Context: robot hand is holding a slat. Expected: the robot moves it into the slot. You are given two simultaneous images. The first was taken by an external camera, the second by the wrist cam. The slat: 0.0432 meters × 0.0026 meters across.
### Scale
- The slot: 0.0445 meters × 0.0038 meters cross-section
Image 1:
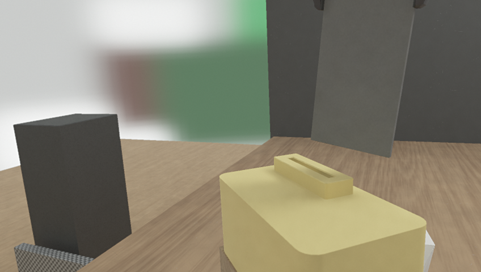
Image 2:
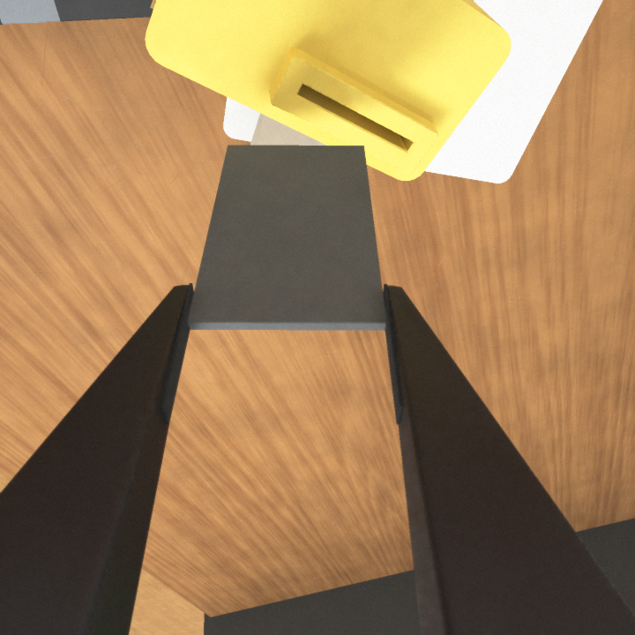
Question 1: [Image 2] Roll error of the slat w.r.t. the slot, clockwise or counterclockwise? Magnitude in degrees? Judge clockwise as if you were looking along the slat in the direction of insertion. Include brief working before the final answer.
Across its tip, its midline runs from [228, 148] to [363, 149]
Matched to the slot, that would run from [233, 116] to [353, 178]
So it's rolled about 29° counterclockwise
=> 29° counterclockwise

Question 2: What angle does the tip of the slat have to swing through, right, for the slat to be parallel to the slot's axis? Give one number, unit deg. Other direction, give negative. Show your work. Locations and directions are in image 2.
Tip at [296, 148]
50 mm back along its center line: [291, 244]
If it were straight, that would be at [313, 242]
The difference has a component of 21.4 px left
At about 3.9 px/mm, that's 21.4 / 3.9 = 5.5 mm
Its back end leans asin(5.5 / 50) = 6° that way, so its tip points right
=> -6
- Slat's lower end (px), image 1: [348, 147]
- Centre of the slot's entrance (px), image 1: [308, 166]
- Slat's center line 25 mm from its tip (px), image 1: [354, 101]
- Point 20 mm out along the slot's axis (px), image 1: [308, 131]
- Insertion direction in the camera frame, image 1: [0.05, 0.98, 0.20]
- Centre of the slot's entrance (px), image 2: [358, 119]
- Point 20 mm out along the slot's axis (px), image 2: [368, 148]
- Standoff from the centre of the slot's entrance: 12.7 mm
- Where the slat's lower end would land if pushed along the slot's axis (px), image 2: [292, 130]
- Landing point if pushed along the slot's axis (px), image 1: [347, 170]

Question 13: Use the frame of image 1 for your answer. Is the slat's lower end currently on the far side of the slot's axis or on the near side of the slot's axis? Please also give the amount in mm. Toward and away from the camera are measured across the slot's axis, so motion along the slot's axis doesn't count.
7.2 mm to the near side
